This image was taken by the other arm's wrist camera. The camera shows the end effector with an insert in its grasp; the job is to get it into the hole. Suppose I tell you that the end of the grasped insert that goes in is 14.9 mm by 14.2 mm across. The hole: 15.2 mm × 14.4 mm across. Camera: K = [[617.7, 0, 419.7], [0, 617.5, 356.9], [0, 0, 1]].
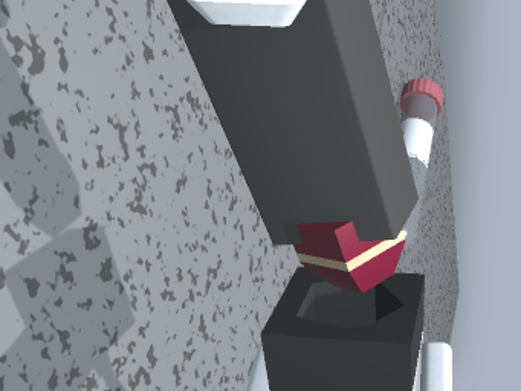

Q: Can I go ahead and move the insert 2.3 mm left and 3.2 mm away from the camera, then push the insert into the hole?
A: No. That move goes the wrong way. Tilt the insert's back end 14° right and 3° away from the camera, pivoting on its leading end. Turn it 12° counterclockwise, as seen from its back end. Move the insert 2.3 mm left and 3.2 mm toward the camera. Then slide it straight in.
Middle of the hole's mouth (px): (349, 301)
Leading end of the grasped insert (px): (364, 274)
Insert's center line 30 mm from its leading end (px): (290, 57)
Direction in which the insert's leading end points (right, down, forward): [0.22, 0.74, 0.63]
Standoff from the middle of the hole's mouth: 2.5 mm
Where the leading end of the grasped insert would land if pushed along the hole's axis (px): (364, 289)
